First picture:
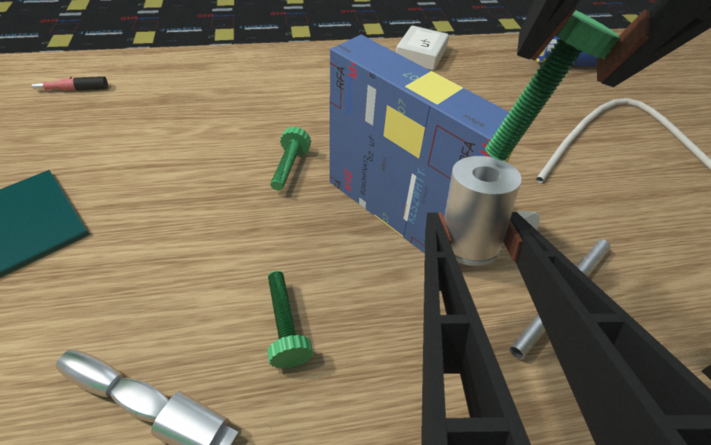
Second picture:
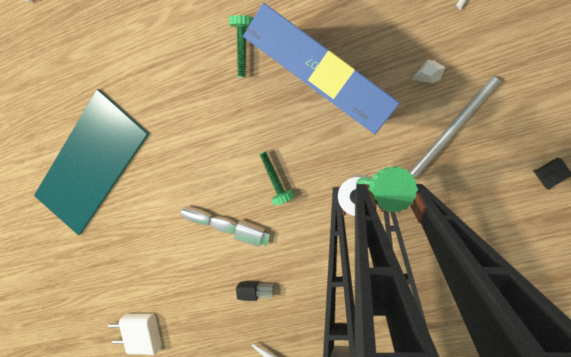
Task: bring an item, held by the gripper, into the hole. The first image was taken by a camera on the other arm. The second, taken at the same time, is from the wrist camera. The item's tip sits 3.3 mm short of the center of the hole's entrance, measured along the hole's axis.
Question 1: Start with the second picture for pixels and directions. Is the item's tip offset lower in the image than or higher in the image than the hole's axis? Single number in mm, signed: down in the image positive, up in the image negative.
-7.0
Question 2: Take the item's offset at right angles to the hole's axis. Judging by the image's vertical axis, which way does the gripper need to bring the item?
Down
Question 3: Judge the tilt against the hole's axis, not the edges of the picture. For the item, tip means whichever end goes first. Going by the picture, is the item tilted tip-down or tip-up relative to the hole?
tip-down
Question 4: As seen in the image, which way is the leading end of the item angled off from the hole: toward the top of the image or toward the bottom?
bottom
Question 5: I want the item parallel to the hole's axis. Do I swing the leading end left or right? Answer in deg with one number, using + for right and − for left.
21
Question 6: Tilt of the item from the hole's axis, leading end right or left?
Left
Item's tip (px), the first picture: (495, 153)
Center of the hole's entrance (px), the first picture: (486, 173)
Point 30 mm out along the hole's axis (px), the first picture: (507, 82)
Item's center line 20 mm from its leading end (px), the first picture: (532, 99)
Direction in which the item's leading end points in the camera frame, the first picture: [-0.36, 0.71, 0.60]
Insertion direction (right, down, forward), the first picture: [-0.01, 0.76, 0.64]
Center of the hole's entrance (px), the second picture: (357, 196)
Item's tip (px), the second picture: (362, 184)
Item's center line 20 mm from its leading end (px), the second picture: (375, 186)
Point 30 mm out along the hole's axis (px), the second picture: (352, 204)
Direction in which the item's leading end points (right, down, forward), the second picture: [-0.09, -0.03, 1.00]
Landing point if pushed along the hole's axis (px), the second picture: (363, 184)
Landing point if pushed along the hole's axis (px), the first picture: (493, 162)
